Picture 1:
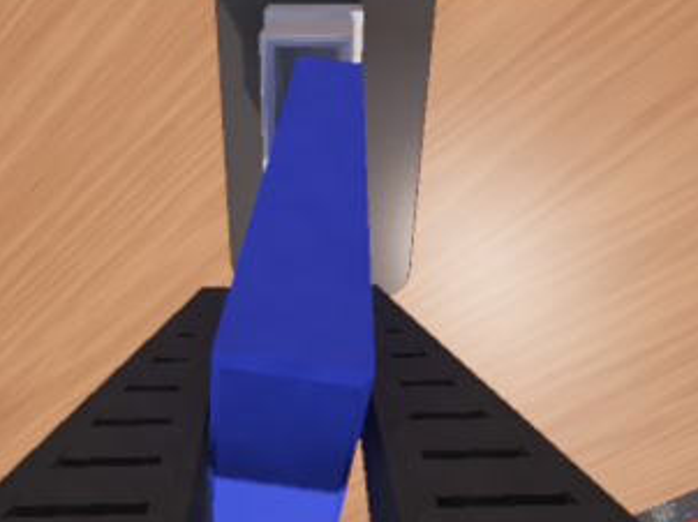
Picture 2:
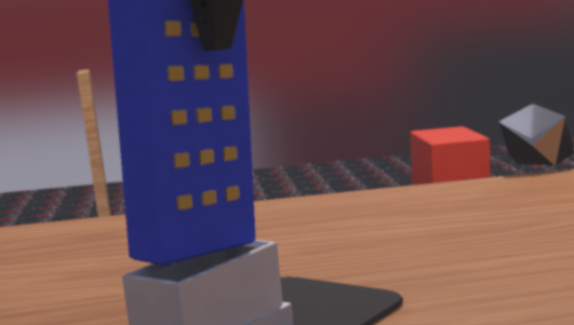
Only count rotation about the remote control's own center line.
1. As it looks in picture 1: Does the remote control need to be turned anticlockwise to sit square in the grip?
Yes
